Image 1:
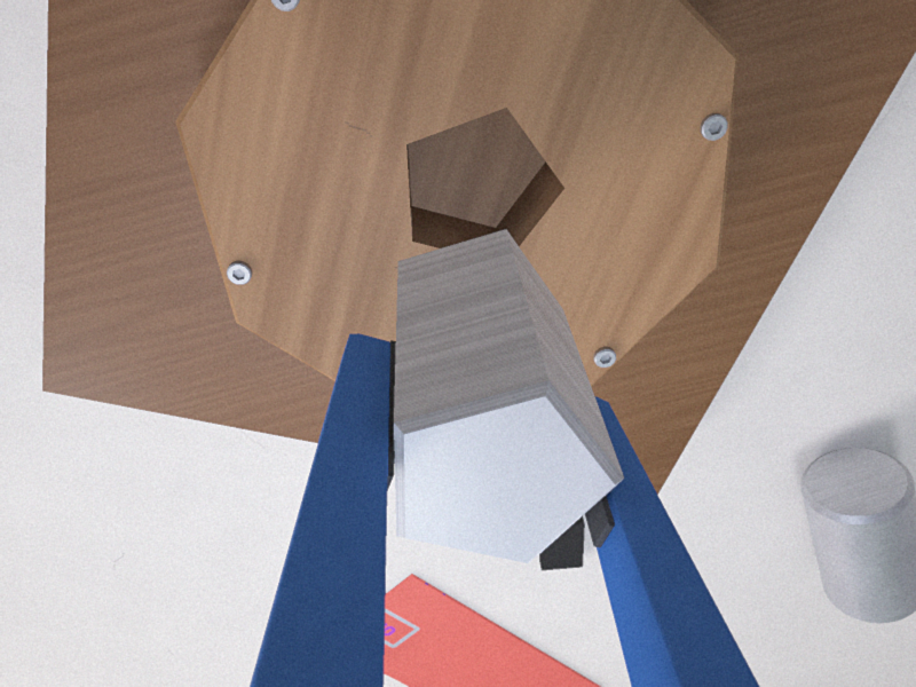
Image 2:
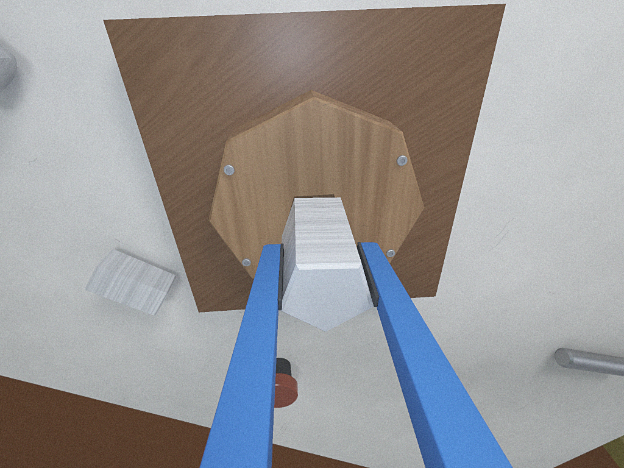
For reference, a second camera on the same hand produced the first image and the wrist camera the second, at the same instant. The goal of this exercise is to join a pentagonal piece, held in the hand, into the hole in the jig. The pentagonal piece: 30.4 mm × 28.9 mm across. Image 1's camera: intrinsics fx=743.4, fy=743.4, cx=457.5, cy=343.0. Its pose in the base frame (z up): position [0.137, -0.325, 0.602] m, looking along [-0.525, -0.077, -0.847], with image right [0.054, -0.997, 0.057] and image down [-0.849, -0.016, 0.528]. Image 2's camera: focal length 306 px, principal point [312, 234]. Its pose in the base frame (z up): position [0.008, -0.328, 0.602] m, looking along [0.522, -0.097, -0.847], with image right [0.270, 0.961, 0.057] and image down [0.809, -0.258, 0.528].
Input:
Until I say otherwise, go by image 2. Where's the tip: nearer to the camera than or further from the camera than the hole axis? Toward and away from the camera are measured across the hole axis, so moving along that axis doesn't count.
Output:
nearer
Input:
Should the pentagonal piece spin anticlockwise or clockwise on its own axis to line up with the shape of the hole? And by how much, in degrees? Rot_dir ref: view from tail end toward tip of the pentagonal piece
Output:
anticlockwise, 3°
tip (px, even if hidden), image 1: [472, 306]
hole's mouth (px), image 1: [479, 191]
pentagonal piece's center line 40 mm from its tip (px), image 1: [494, 455]
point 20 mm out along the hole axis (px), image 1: [488, 232]
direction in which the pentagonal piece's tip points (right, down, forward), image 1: [-0.06, -0.53, 0.85]
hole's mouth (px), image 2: [314, 219]
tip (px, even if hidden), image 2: [316, 223]
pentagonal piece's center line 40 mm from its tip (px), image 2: [325, 286]
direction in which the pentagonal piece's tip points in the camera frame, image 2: [-0.06, -0.53, 0.85]
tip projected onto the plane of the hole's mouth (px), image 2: [313, 198]
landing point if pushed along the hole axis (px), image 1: [463, 246]
